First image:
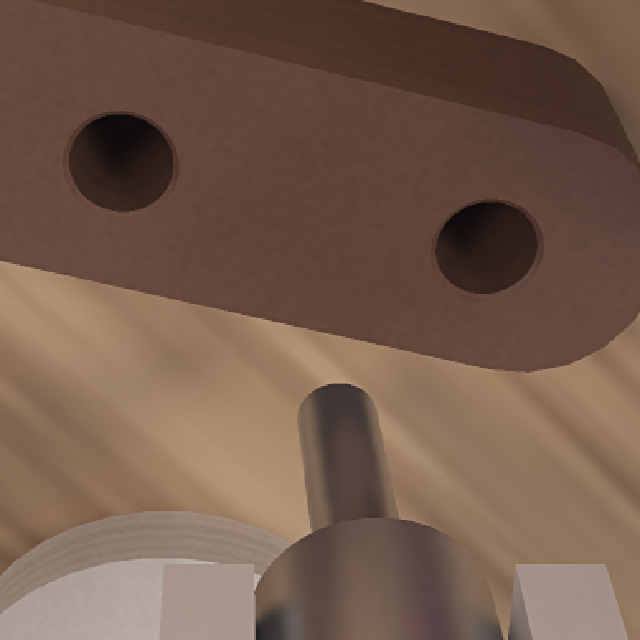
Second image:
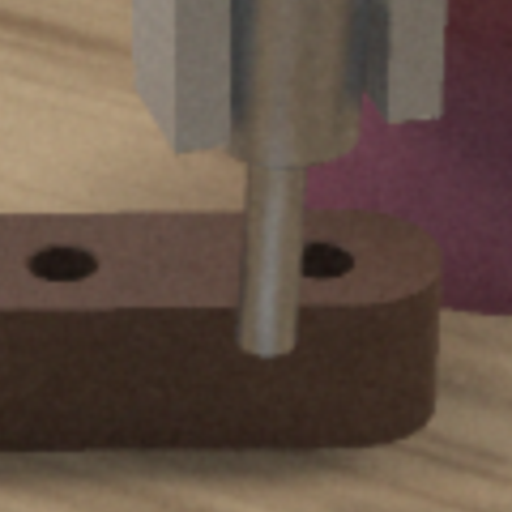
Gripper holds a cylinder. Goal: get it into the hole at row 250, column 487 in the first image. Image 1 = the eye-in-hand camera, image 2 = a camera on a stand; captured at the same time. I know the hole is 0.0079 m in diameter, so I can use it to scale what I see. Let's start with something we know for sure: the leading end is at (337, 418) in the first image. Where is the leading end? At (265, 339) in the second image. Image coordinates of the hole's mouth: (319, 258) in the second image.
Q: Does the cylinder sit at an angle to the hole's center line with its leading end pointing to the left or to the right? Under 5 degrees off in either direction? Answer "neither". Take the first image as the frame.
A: neither
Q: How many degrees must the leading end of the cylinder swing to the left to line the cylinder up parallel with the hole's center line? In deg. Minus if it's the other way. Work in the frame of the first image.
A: -2
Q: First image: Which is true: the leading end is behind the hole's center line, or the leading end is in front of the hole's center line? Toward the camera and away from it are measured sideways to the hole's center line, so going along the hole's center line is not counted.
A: behind
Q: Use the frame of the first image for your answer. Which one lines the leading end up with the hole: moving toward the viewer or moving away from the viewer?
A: toward
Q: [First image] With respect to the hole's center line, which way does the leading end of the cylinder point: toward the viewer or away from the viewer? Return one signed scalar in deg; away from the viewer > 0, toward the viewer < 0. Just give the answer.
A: -1
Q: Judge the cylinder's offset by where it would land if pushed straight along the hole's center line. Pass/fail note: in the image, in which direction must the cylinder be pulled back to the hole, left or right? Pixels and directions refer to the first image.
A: Right
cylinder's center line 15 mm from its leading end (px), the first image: (354, 522)
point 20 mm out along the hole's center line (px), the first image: (521, 379)
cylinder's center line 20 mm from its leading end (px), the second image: (275, 182)
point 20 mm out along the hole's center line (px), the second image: (323, 105)
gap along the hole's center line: 0.3 mm
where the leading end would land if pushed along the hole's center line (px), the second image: (265, 341)
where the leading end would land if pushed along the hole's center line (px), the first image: (337, 416)
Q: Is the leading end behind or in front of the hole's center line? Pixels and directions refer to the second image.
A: in front
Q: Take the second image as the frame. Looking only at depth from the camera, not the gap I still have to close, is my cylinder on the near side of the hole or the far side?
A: It's on the near side.
